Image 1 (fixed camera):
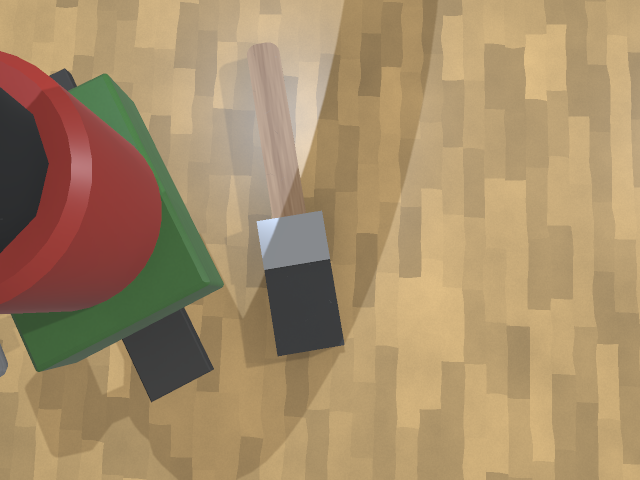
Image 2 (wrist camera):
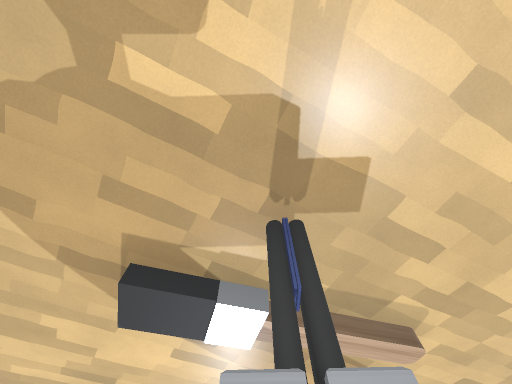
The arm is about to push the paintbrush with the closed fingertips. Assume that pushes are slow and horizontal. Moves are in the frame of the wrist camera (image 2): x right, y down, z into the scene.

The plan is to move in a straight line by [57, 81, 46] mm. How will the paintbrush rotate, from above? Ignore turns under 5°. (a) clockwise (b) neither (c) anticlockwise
a

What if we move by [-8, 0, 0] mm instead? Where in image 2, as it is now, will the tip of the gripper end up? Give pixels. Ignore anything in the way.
[266, 227]
